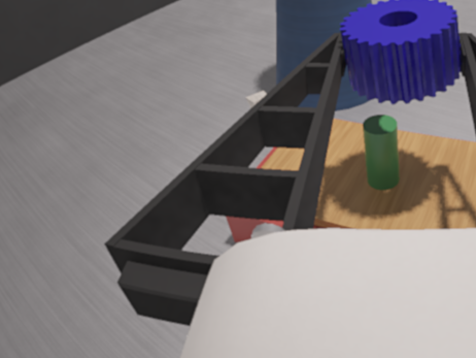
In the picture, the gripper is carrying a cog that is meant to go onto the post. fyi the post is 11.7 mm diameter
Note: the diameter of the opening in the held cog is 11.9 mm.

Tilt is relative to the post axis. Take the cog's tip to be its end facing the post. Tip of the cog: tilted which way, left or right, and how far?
5° to the right

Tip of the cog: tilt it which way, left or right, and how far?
5° to the left

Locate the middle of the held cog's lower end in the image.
[405, 73]

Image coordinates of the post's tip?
[379, 124]

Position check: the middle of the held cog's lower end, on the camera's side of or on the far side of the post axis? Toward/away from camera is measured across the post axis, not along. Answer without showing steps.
far side

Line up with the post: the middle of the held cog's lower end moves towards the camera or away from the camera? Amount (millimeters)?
2.0 mm towards

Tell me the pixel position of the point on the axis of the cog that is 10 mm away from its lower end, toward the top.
[401, 45]

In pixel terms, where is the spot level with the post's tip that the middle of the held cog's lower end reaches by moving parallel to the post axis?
[406, 119]
